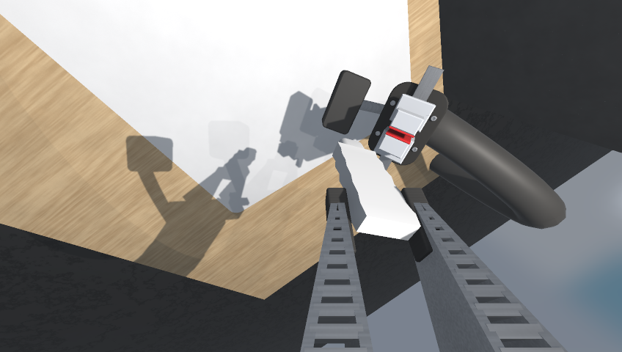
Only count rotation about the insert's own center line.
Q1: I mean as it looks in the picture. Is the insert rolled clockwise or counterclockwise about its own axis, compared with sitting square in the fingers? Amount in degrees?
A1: Clockwise, 17°
